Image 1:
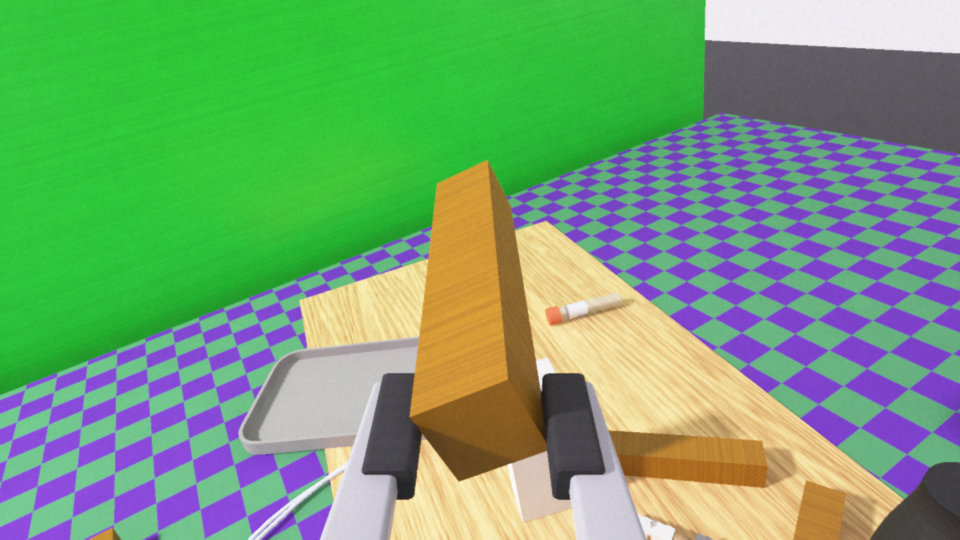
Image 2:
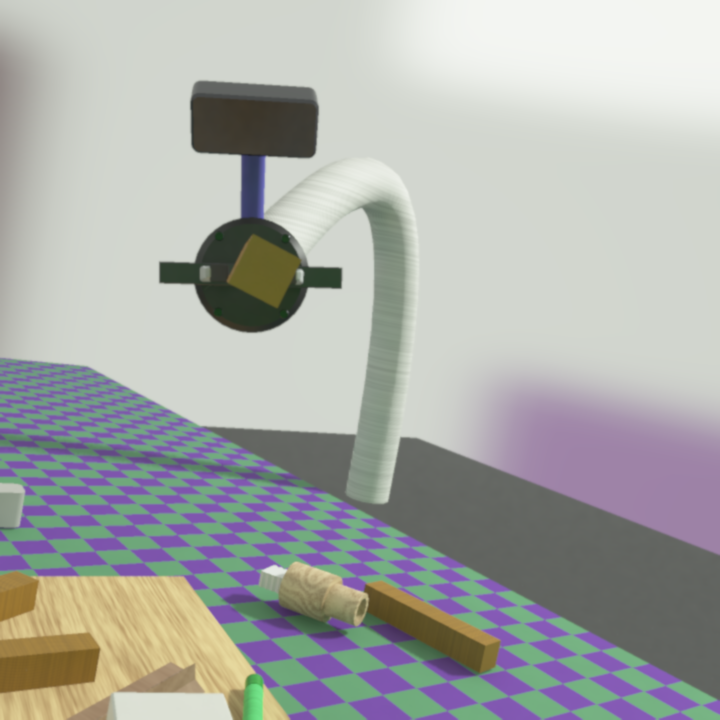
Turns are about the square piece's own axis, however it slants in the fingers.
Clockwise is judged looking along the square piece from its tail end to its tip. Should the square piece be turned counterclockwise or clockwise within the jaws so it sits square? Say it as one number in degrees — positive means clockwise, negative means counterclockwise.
26

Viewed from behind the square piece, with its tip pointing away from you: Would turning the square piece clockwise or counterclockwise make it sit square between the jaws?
clockwise

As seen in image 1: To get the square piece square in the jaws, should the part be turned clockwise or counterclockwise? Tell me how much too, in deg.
26° clockwise

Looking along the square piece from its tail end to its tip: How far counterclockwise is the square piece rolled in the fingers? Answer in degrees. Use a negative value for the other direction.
26
